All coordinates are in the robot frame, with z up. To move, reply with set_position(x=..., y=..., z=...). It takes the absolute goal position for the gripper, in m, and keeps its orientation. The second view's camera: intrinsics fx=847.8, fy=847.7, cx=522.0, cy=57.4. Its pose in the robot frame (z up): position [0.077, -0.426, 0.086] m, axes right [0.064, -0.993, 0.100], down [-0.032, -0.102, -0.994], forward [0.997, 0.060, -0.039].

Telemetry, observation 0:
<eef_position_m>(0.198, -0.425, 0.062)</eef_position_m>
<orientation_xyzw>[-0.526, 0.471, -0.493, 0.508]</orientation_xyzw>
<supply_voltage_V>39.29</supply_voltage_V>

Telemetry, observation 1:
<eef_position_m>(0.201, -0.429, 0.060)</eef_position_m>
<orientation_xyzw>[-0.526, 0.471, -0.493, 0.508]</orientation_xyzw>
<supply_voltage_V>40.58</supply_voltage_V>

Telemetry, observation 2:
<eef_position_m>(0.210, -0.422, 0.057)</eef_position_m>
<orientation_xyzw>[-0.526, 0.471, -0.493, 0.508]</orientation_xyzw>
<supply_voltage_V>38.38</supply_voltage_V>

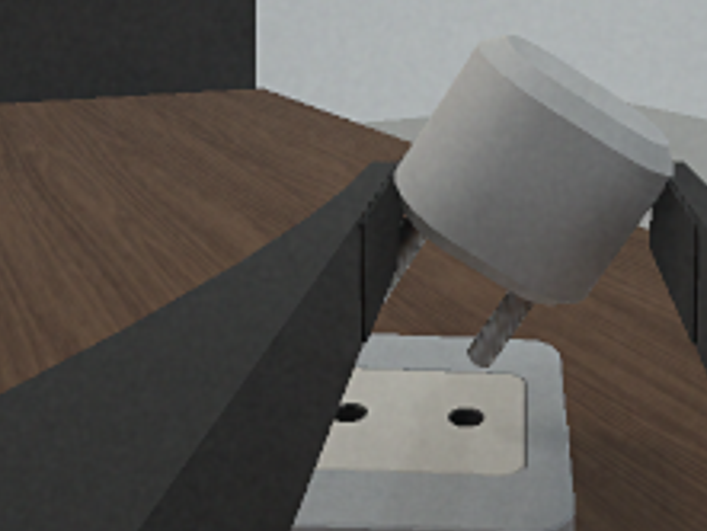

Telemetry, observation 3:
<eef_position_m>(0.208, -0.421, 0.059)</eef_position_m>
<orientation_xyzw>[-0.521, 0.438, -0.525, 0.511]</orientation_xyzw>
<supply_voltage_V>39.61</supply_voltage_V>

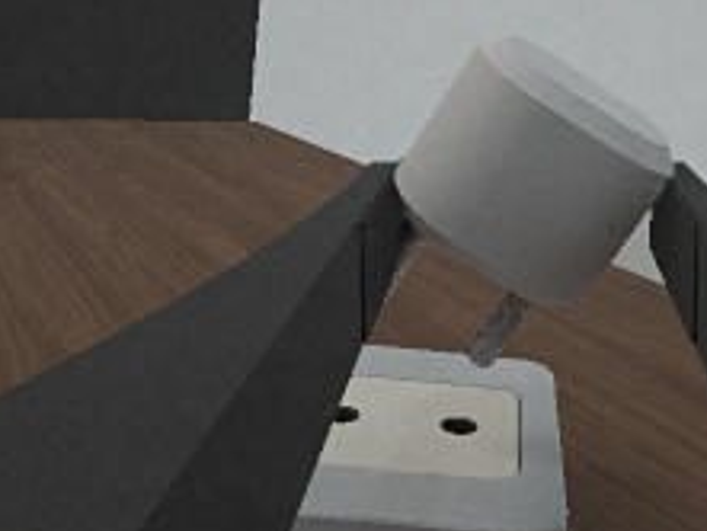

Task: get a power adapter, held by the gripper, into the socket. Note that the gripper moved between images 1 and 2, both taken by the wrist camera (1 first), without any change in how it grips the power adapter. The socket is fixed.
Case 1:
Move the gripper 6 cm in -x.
set_position(x=0.148, y=-0.421, z=0.059)
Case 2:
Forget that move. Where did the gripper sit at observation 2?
(0.210, -0.422, 0.057)
